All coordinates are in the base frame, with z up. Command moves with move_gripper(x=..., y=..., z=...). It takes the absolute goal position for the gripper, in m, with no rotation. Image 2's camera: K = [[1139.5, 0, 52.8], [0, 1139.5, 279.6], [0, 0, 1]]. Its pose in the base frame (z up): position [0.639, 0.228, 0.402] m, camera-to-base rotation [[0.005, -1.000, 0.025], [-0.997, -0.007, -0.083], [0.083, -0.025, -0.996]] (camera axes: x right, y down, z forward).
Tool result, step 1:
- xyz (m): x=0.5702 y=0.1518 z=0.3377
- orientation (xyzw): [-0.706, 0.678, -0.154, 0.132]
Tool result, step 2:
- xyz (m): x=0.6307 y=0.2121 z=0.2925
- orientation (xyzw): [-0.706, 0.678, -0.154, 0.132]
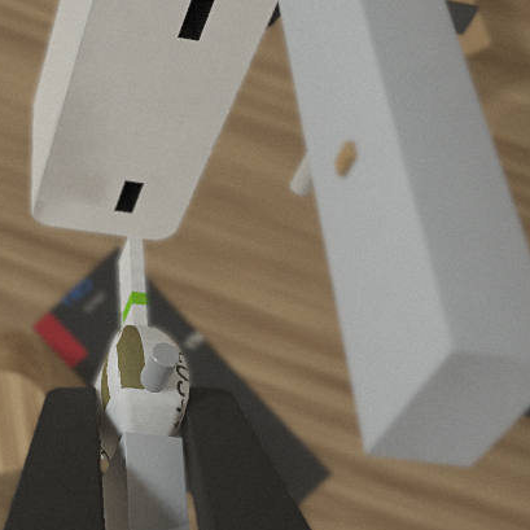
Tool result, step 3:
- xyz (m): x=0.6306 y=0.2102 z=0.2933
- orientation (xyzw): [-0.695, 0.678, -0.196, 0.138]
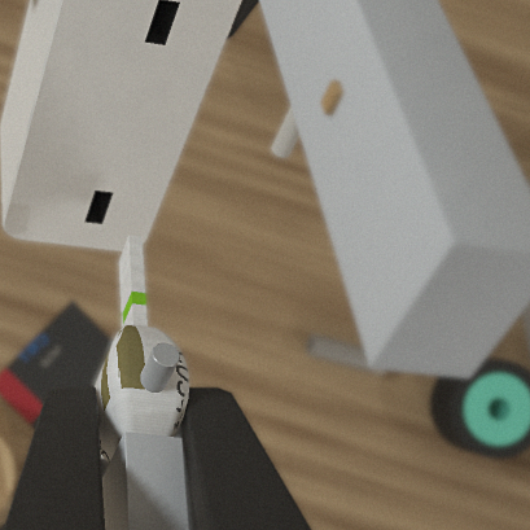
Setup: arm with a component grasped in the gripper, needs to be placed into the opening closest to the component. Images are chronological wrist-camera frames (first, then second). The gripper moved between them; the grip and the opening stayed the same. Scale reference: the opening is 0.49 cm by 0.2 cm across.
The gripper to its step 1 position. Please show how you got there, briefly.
Now at x=0.6306 y=0.2102 z=0.2933
Move by x=-0.0604 y=-0.0584 z=0.0444
x: 0.6306 - 0.0604 = 0.5702
y: 0.2102 - 0.0584 = 0.1518
z: 0.2933 + 0.0444 = 0.3377
Answer: move_gripper(x=0.5702, y=0.1518, z=0.3377)
